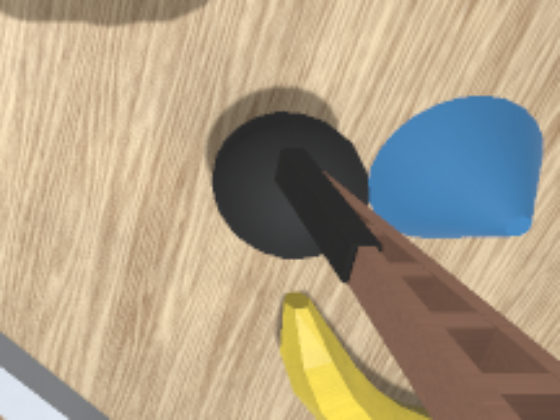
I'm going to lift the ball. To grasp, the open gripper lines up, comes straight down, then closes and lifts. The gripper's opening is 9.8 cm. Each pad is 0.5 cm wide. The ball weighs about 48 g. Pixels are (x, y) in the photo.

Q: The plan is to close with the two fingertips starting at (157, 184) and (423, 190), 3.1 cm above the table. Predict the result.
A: It's held firmly, and lifts cleanly.
